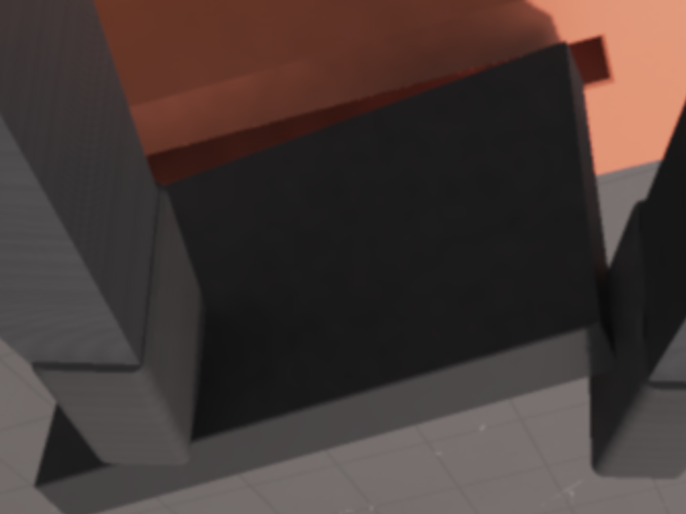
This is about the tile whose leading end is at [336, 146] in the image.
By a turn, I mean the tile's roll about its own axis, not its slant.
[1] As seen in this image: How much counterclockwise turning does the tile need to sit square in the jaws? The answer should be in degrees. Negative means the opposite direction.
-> -25.7
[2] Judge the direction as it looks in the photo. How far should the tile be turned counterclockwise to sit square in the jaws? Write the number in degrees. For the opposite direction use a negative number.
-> -25.7
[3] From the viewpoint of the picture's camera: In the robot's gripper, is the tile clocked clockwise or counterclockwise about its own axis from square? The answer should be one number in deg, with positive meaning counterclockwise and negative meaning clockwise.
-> 25.7
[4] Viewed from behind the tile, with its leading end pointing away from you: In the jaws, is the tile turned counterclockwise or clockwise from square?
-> counterclockwise
